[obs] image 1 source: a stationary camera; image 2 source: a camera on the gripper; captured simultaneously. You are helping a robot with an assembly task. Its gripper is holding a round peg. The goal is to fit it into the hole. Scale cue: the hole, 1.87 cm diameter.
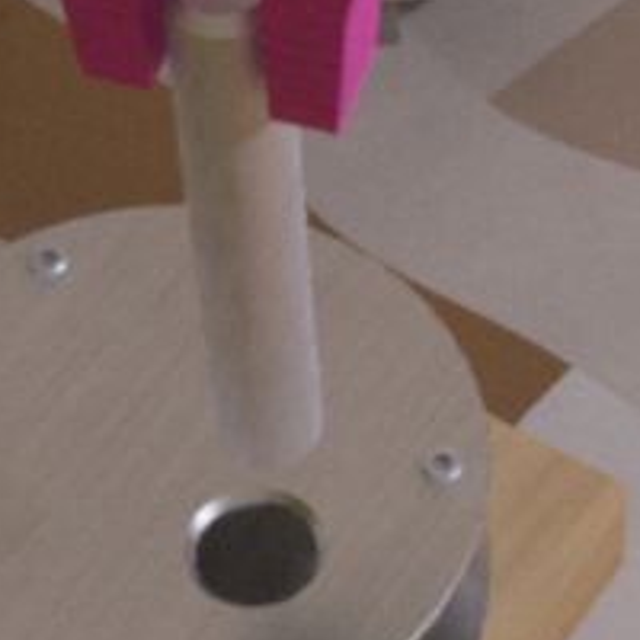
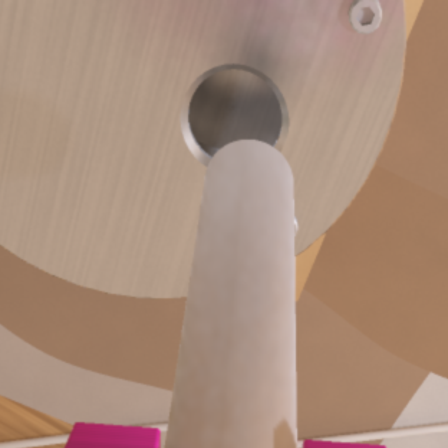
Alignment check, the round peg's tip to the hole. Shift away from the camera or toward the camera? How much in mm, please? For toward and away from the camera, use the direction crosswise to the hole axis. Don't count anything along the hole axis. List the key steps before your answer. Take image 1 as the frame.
Image 1: leading end at (269, 433), hole at (255, 547)
Image 2: leading end at (249, 179), hole at (234, 122)
Let g be the gap along the axis, d the offset away from image 1's camera, and s the offset to the right in image 1
s ≈ 3.7 mm
In image 1 it looks 16.0 mm out along the axis: 0.55 g + 0.84 d - 0.01 s = 16.0
In image 2 it looks 8.8 mm out along the axis: 0.33 g - 0.84 d - 0.43 s = 8.8
Solving: g = 30.0 mm, d = -0.6 mm
So: away, 0.6 mm

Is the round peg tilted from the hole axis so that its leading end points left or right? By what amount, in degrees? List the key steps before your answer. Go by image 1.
Leading end at (269, 433)
50 mm back along its center line: (247, 220)
If it were straight, that would be at (249, 217)
The difference has a component of 2.1 px left
At about 7.59 px/mm, that's 2.1 / 7.59 = 0.3 mm
Its rear end leans asin(0.3 / 50) = 0° that way
So: 0°

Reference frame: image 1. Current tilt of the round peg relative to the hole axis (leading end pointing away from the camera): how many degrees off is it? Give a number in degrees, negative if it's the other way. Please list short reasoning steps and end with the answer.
Leading end at (269, 433)
50 mm back along its center line: (247, 220)
If it were straight, that would be at (249, 217)
The difference has a component of 3.4 px toward the camera
At about 5.9 px/mm, that's 3.4 / 5.9 = 0.6 mm
Its rear end leans asin(0.6 / 50) = 1° that way, so its leading end points away from the camera
So: 1
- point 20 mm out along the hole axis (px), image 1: (247, 472)
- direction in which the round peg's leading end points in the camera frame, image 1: [-0.01, 0.62, 0.79]
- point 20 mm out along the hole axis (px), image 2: (230, 160)
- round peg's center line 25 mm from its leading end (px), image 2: (245, 245)
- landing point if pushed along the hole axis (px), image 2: (253, 119)
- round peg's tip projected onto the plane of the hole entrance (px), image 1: (280, 548)
